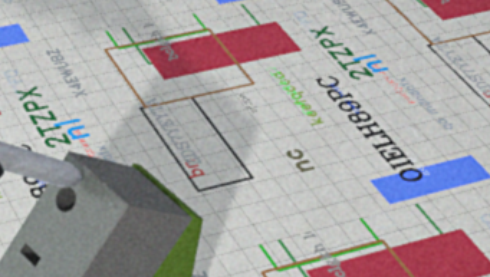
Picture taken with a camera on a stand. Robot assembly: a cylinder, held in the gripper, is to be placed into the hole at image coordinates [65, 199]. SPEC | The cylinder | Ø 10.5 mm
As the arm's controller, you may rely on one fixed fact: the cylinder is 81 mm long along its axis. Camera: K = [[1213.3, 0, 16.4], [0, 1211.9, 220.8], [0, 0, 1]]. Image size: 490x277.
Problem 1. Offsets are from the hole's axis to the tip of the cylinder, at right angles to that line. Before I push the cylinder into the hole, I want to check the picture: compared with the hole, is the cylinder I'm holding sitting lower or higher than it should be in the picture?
higher
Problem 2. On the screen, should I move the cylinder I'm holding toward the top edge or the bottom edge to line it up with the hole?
bottom
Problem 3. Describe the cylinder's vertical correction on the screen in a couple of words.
Move it down
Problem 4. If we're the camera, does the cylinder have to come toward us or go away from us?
away from us
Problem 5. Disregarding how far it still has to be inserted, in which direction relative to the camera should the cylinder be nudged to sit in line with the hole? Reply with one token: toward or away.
away
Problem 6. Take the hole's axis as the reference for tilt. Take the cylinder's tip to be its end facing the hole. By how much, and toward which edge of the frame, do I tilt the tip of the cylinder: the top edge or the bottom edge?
3° toward the top edge
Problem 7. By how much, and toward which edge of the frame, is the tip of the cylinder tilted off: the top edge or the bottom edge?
3° toward the bottom edge
